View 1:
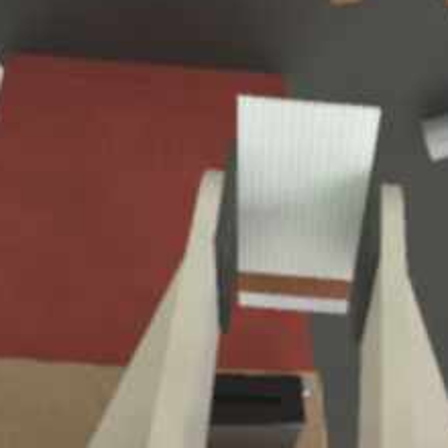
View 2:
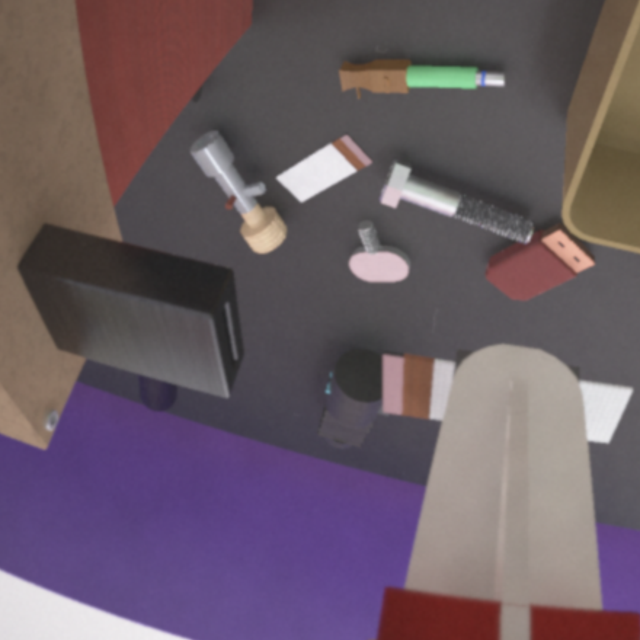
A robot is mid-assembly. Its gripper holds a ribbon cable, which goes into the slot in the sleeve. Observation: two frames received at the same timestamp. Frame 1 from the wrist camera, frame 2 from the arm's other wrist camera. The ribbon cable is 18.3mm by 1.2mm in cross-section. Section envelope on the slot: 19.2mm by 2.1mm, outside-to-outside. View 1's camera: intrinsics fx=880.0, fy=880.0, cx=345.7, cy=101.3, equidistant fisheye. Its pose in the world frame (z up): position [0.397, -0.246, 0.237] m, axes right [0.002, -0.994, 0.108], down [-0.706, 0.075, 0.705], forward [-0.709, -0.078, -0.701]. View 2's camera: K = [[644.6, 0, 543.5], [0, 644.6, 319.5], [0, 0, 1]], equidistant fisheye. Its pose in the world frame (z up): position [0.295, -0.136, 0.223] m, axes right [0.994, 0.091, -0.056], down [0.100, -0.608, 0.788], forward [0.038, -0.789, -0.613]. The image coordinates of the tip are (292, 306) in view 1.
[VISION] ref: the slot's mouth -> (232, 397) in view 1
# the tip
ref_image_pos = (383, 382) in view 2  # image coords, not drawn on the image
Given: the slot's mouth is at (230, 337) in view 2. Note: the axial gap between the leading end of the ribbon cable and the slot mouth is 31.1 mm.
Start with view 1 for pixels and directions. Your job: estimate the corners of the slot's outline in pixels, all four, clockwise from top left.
(183, 391), (280, 394), (281, 403), (183, 401)

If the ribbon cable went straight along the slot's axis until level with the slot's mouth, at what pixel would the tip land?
(267, 387)

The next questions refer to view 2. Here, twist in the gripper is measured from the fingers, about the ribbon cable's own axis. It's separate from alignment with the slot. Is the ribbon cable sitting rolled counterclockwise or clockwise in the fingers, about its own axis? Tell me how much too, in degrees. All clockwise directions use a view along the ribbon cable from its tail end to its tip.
0°

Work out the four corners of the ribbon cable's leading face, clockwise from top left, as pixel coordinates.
(384, 350), (384, 407), (383, 411), (382, 354)

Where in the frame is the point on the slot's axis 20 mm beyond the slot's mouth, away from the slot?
(328, 361)

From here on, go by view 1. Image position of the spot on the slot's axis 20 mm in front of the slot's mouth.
(244, 349)

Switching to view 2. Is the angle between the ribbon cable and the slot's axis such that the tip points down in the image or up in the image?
down

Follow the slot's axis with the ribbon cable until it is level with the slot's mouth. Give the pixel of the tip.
(237, 347)

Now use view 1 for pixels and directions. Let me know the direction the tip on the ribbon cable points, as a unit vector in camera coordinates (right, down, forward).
[-0.09, 0.71, 0.70]

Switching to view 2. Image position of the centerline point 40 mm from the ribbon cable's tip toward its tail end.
(578, 411)

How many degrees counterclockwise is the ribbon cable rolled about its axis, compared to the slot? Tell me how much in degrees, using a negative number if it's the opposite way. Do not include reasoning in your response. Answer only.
-8

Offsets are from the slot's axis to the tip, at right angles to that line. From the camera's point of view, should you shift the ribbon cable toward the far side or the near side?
The near side

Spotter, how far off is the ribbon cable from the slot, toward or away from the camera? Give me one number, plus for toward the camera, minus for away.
-7.4 mm

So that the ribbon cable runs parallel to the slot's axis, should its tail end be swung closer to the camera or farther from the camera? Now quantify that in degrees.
farther, 6°

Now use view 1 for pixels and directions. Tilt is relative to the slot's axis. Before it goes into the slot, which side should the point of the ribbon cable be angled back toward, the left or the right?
It should be angled back toward the left.

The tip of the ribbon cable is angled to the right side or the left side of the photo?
It is angled to the right side.
